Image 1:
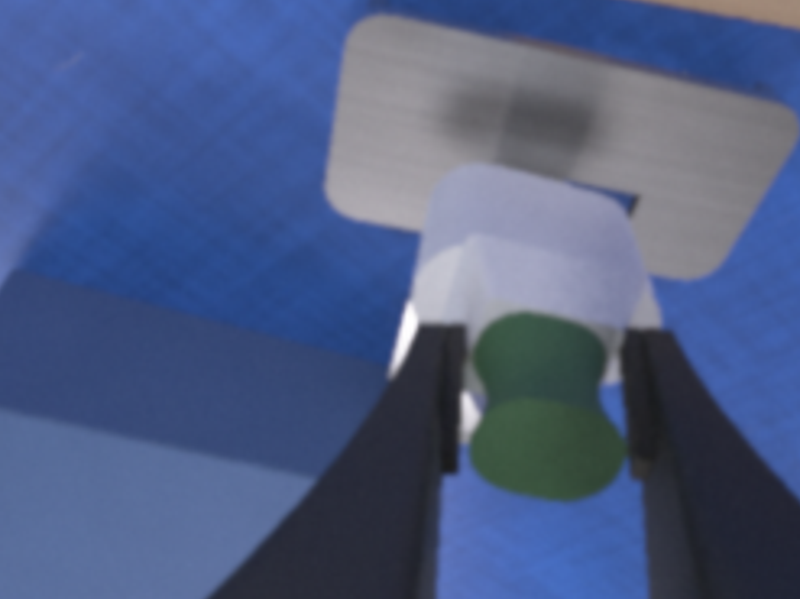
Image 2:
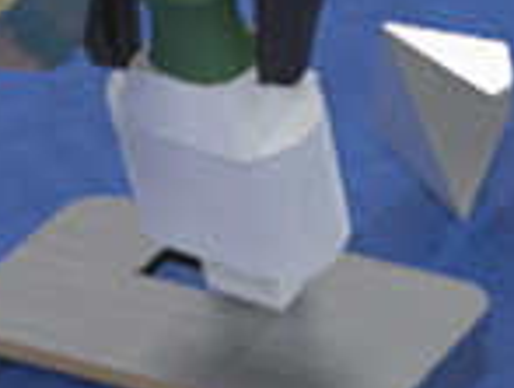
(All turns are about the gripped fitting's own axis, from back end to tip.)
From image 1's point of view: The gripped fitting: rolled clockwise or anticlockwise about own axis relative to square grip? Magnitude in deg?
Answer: 15° clockwise
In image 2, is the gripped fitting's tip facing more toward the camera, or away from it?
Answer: away
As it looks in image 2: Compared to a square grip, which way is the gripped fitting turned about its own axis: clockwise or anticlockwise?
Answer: clockwise
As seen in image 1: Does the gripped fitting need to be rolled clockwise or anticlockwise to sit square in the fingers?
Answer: anticlockwise
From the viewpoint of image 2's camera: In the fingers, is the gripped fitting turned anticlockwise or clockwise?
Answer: clockwise
